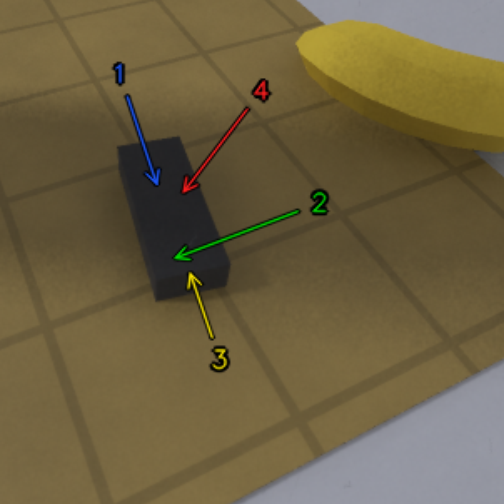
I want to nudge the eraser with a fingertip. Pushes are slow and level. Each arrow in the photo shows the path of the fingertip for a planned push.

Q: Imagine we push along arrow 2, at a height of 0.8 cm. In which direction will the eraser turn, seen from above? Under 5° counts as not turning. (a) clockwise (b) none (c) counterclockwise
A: a
